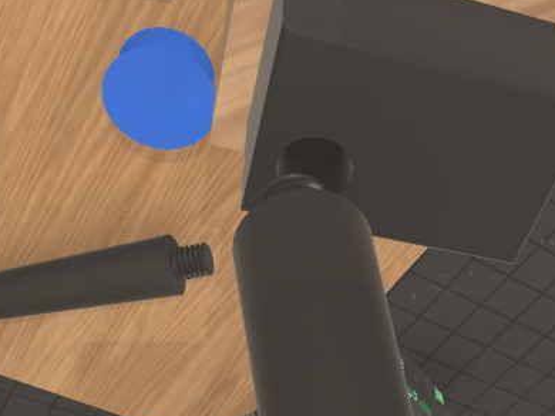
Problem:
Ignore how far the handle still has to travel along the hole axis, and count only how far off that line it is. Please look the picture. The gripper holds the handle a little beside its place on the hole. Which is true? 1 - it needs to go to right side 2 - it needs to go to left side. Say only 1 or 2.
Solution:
1
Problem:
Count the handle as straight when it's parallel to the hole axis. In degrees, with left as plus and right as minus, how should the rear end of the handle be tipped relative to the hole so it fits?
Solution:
+7°
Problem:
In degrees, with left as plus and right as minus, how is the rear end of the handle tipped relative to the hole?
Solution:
-7°
